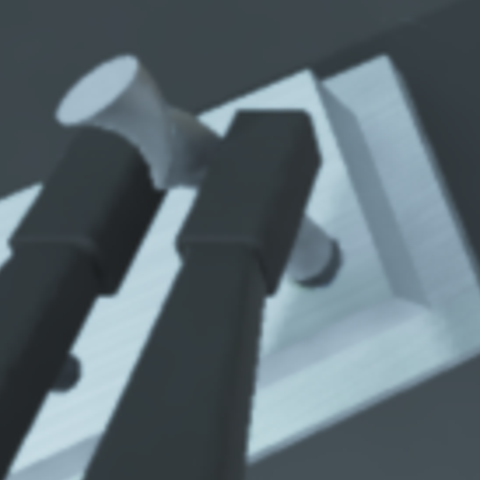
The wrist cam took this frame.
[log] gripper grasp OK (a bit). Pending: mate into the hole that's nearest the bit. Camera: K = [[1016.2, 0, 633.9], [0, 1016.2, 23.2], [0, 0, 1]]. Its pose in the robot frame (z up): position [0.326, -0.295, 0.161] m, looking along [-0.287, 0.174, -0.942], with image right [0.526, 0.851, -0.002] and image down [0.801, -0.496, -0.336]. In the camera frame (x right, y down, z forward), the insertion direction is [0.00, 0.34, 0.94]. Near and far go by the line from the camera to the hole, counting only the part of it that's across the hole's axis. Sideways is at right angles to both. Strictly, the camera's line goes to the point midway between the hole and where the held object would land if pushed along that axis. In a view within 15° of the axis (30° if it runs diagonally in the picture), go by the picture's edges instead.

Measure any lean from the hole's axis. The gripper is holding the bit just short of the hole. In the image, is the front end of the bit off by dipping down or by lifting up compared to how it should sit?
down
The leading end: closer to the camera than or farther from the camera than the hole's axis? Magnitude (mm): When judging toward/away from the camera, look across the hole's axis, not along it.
Closer, 2.2 mm
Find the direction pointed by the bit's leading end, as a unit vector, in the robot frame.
[0.09, -0.06, -0.99]
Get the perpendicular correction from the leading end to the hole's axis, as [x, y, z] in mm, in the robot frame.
[-1.4, -1.9, 0.0]
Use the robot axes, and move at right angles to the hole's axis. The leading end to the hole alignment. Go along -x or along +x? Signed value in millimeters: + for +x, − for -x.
-1.4
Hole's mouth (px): (313, 259)
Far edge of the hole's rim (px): (288, 250)
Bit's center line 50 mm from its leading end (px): (194, 165)
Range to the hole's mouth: 20.5 cm
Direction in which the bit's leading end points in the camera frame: [0.00, 0.43, 0.90]
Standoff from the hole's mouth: 12.3 mm
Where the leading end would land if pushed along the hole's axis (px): (325, 260)
